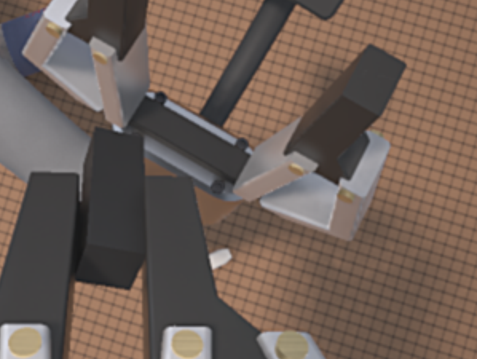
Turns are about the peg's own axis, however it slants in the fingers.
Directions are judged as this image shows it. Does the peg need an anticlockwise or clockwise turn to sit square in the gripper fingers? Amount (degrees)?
14° anticlockwise

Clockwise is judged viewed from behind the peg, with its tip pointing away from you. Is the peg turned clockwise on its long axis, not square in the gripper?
Yes

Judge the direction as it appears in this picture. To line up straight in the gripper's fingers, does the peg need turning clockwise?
No

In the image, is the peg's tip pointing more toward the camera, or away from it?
Away

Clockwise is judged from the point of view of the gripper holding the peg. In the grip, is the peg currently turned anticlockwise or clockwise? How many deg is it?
14° clockwise
